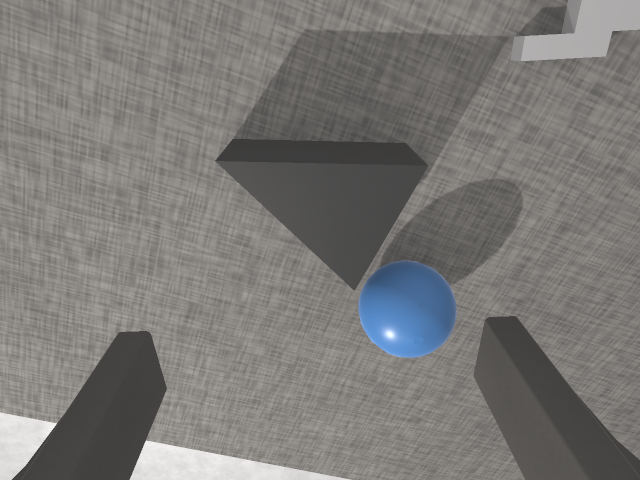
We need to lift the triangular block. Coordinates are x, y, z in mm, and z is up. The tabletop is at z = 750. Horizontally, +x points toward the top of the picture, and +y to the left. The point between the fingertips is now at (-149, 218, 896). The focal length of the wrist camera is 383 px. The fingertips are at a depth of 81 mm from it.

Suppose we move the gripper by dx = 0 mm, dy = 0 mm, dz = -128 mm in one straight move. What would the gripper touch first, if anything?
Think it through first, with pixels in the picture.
Path of the gripper's tip: (319, 354) to (312, 173)
Height above the table: 146 mm to 17 mm
After 103 mm, a finger hits the triangular block at (390, 172).
Answer: The triangular block
